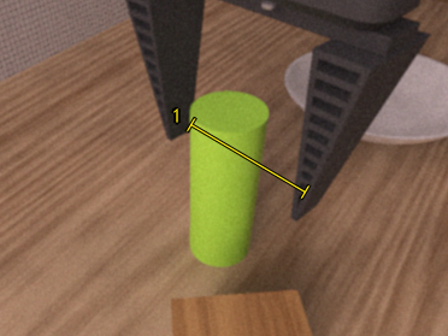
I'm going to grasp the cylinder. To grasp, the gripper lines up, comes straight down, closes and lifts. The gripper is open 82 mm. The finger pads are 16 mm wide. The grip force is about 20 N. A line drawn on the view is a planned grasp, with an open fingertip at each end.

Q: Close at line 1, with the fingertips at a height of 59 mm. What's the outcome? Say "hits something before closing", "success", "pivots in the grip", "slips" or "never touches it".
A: success
